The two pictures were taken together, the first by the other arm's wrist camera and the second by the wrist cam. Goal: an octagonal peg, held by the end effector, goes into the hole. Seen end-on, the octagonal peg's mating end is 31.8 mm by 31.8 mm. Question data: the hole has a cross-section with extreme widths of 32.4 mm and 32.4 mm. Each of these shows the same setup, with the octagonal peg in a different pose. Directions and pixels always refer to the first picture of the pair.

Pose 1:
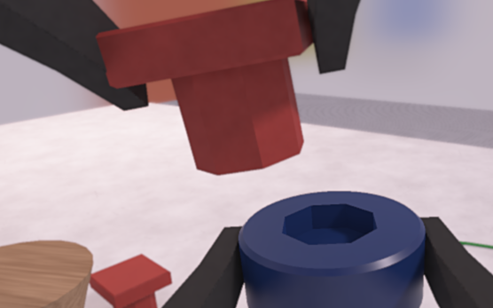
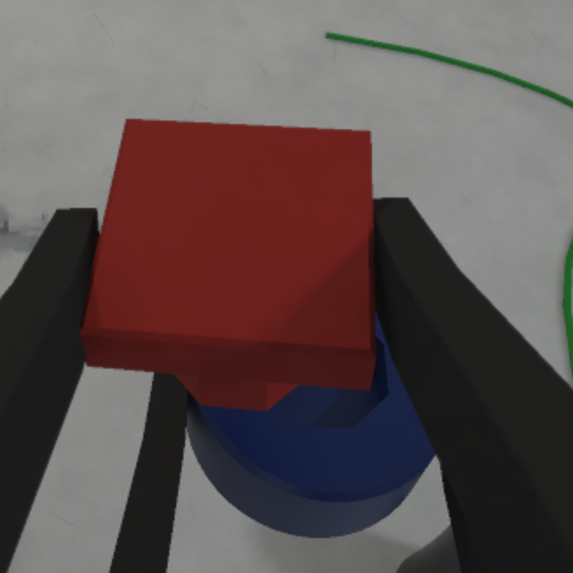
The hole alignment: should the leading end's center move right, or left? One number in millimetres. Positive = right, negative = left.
23.5
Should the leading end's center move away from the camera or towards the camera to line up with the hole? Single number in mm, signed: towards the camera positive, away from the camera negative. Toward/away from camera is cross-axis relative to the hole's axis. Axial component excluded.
-8.9
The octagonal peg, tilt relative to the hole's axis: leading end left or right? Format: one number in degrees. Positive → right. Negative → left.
6.7
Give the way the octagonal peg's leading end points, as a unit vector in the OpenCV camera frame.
[0.18, 0.92, 0.34]
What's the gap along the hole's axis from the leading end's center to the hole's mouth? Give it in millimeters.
29.3 mm

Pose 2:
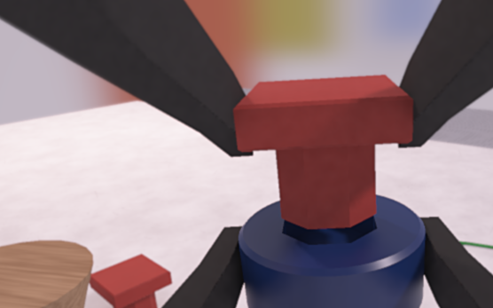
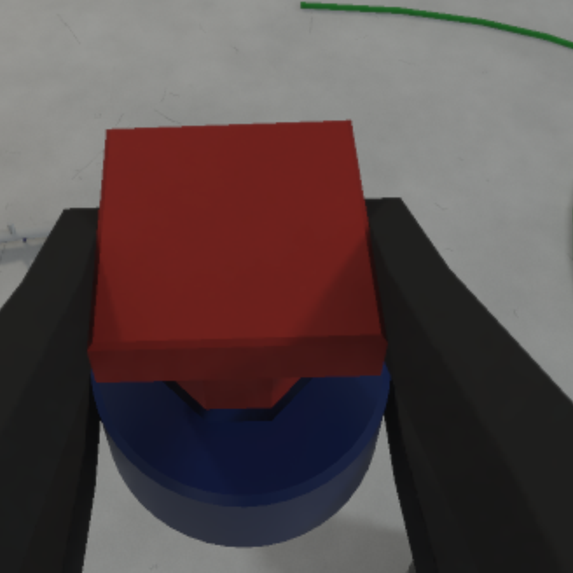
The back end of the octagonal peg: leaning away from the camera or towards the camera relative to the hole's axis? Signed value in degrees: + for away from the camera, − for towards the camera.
0.0
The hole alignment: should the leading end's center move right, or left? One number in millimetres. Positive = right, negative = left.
0.0
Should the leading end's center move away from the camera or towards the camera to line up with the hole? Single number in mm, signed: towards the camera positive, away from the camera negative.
0.0
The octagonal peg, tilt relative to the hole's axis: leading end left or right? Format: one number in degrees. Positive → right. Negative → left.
0.0
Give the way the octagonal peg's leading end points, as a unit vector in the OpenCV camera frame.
[0.06, 0.94, 0.34]
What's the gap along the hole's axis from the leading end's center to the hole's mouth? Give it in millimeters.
5.5 mm
